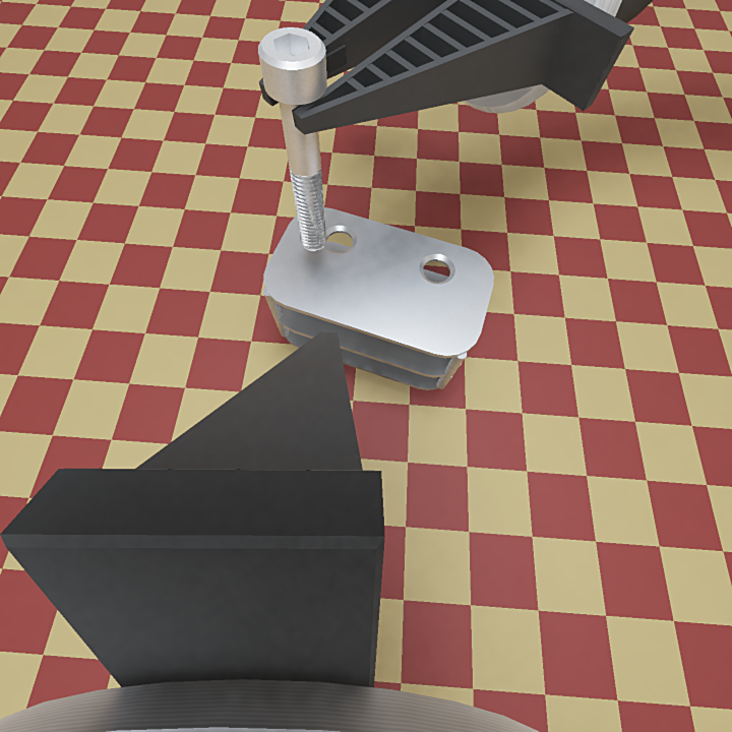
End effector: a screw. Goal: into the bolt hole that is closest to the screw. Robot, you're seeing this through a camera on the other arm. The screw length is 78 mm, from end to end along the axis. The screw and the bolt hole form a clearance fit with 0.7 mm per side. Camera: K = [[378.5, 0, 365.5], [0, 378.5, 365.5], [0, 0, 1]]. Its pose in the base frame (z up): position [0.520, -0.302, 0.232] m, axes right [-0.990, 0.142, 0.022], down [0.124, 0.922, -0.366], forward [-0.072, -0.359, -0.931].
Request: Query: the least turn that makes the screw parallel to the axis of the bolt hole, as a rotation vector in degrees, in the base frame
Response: [-2, 2, 0]
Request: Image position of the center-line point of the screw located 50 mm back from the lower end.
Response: (302, 139)
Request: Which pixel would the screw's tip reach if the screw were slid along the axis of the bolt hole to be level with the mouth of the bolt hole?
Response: (315, 255)
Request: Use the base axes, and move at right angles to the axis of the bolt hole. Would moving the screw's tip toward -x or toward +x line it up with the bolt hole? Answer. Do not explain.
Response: -x
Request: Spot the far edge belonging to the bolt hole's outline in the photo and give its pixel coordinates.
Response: (338, 228)
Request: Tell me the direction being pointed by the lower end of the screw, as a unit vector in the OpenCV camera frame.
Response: [-0.05, 0.40, 0.92]
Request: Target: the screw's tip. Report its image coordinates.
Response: (313, 241)
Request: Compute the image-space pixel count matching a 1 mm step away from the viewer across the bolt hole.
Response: 1.6
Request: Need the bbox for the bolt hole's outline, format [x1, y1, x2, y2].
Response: [325, 228, 352, 250]
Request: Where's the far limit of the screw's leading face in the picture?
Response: (312, 232)
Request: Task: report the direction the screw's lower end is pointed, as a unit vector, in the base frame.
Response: [0.03, 0.03, -1.00]
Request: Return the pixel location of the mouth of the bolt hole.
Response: (339, 239)
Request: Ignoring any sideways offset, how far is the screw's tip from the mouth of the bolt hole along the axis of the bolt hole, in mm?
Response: 9.8 mm
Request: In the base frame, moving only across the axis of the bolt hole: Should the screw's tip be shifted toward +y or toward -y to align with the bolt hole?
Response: -y
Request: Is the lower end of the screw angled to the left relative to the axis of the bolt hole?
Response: Yes
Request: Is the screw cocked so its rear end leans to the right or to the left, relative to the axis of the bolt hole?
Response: Right
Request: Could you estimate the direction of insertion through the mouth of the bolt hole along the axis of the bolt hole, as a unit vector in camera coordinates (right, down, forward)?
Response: [-0.02, 0.37, 0.93]
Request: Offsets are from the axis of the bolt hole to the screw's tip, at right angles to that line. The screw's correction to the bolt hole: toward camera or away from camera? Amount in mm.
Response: Away from camera, 8.2 mm.
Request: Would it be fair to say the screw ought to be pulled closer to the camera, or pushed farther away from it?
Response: pushed
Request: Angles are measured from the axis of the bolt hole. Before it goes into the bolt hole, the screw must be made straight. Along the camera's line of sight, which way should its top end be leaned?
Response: Toward the camera
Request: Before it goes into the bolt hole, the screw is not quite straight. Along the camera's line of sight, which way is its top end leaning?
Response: Away from the camera
